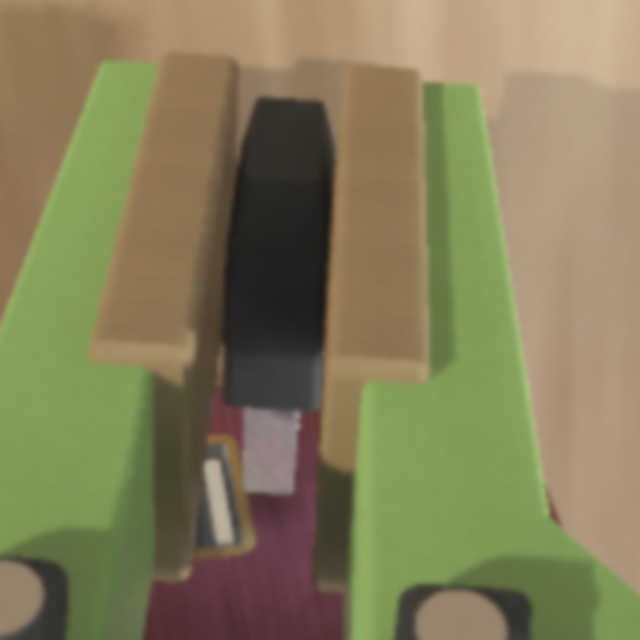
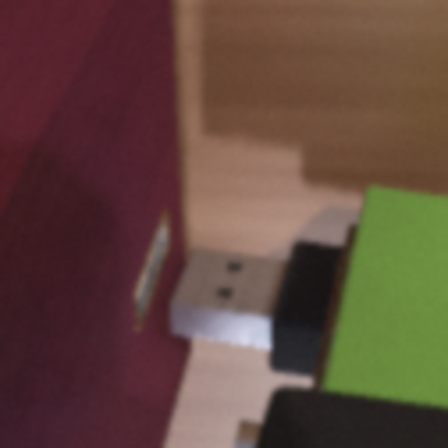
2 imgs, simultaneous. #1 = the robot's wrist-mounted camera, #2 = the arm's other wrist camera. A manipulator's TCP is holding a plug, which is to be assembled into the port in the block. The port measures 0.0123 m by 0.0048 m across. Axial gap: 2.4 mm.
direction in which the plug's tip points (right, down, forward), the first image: [-0.06, 0.85, 0.53]
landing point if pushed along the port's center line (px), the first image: (270, 463)
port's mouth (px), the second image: (152, 267)
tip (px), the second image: (182, 288)
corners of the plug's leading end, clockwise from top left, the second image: (194, 245), (193, 275), (169, 333), (169, 302)
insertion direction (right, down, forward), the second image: [-0.99, -0.14, -0.05]
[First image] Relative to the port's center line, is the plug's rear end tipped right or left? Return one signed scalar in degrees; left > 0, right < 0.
0
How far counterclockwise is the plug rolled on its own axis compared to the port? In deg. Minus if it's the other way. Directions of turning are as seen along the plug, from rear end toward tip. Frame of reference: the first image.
-13
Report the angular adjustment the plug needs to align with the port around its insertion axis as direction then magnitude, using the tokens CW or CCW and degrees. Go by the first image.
CCW 13
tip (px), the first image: (271, 445)
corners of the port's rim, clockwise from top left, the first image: (175, 447), (225, 442), (244, 544), (190, 550)
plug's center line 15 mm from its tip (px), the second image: (306, 307)
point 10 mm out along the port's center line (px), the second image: (238, 280)
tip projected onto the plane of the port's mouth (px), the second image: (162, 285)
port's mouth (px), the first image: (208, 494)
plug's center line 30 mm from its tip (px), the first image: (284, 183)
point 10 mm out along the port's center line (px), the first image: (210, 414)
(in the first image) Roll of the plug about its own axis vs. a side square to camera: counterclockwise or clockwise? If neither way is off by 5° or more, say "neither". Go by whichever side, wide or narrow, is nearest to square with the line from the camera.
neither
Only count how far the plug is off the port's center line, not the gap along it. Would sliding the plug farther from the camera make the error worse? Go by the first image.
Yes
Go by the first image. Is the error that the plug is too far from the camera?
Yes
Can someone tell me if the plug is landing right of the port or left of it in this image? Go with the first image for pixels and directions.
It's landing right of it.
